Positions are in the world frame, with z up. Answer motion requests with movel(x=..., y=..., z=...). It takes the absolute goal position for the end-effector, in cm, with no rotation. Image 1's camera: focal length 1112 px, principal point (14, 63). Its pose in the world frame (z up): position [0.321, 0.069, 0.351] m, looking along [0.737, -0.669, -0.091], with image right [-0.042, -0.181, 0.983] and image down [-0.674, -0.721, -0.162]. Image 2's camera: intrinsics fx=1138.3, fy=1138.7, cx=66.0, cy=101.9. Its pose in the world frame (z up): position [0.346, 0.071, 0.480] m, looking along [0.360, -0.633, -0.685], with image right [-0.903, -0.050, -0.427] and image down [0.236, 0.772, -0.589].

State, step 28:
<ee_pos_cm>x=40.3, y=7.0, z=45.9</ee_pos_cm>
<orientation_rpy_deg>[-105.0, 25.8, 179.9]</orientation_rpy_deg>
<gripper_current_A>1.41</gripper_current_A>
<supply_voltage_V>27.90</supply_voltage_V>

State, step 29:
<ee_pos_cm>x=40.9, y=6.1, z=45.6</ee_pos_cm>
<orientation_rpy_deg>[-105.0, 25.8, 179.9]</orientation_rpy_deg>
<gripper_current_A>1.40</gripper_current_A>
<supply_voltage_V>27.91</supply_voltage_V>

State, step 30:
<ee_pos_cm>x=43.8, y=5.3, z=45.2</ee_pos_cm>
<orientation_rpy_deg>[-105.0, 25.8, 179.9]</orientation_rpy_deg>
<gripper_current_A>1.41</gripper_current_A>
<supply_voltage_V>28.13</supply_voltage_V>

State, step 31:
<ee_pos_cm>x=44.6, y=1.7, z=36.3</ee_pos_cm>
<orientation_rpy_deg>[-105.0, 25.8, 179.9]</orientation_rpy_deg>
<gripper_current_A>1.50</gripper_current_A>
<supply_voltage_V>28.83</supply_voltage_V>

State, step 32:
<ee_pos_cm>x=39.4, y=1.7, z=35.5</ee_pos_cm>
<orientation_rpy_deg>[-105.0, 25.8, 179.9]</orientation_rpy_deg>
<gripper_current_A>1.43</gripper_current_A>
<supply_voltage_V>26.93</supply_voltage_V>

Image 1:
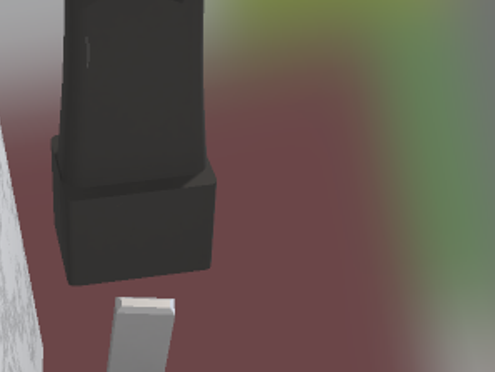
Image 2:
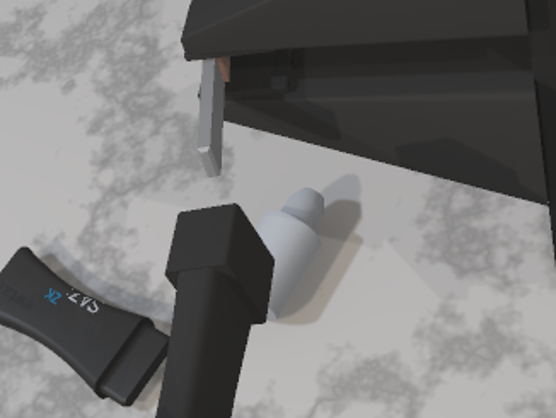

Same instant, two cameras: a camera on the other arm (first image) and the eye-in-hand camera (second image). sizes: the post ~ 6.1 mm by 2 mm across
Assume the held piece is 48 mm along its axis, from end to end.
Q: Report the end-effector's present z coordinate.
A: 35.5
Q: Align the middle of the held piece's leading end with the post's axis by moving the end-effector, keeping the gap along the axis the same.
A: movel(x=39.6, y=1.6, z=35.8)
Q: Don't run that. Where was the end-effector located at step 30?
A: x=43.8, y=5.3, z=45.2
